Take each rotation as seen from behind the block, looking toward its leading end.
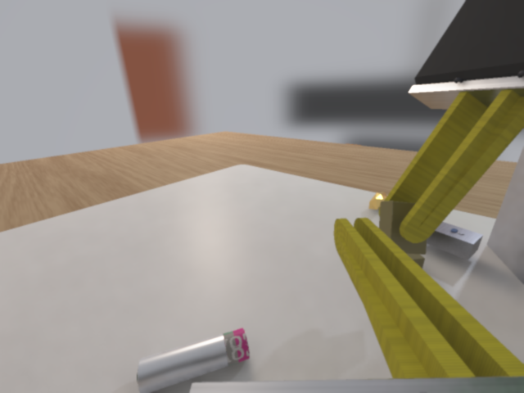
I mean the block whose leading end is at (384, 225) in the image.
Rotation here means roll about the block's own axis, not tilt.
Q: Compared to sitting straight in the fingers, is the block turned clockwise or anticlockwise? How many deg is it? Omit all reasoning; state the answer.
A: clockwise, 23 deg
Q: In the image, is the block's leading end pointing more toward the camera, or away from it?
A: toward
